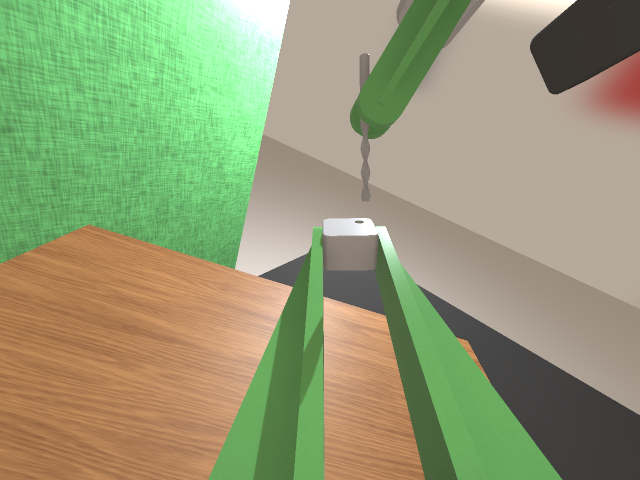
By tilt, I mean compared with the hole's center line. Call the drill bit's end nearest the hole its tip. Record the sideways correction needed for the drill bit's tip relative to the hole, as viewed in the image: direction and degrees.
Left, 3°
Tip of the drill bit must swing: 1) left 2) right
1
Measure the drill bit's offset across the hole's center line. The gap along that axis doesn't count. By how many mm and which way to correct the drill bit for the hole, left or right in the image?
3 mm left
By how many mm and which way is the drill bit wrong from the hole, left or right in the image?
3 mm right
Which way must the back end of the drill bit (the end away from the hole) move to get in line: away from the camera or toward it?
Toward it
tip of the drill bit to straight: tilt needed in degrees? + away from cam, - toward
+10°
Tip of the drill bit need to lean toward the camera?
No
